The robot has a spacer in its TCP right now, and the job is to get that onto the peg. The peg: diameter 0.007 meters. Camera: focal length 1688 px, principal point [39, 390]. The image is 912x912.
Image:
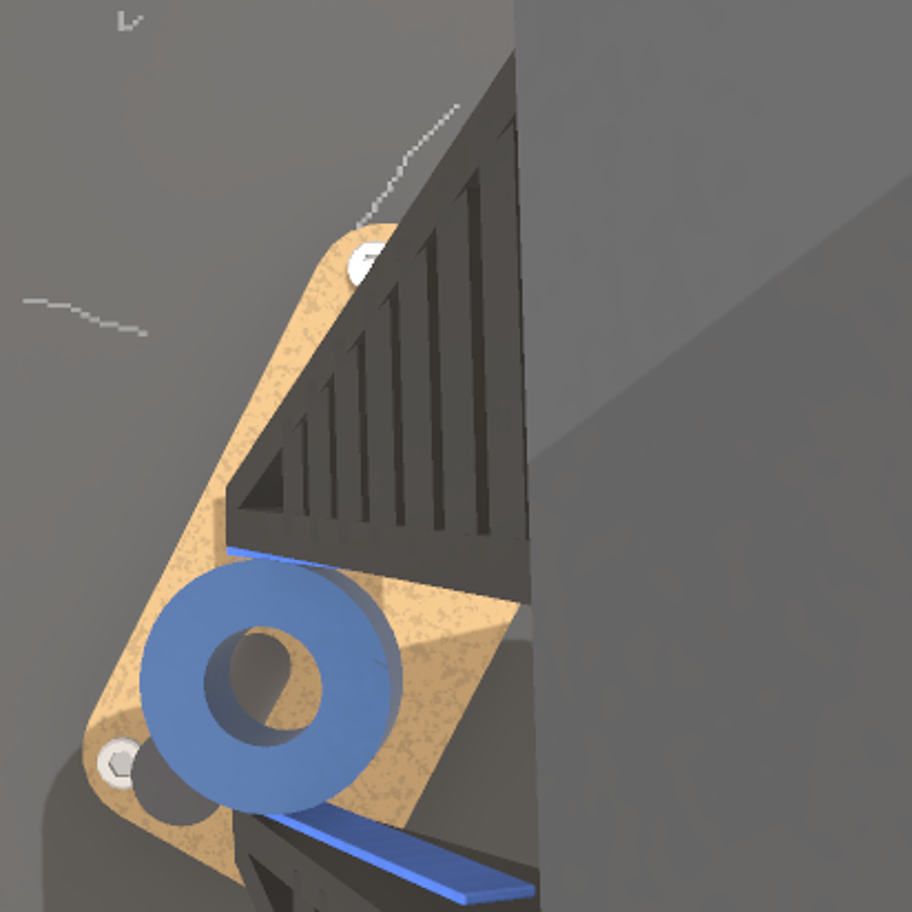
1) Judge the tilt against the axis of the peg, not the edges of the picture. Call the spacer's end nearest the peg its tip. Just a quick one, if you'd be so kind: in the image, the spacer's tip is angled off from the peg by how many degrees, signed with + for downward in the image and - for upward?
+2°
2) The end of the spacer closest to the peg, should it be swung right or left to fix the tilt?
It should be swung left.
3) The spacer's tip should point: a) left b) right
a
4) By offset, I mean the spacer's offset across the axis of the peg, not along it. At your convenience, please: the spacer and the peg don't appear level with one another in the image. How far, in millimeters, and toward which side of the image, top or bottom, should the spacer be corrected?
Toward the bottom, 8.5 mm
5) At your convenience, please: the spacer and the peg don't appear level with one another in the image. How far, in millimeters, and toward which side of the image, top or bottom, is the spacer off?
Toward the top, 8.5 mm
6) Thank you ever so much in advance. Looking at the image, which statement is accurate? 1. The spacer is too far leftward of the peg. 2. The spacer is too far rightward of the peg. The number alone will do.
2
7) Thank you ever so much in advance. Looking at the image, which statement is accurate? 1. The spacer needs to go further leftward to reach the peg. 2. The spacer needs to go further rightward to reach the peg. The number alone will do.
1
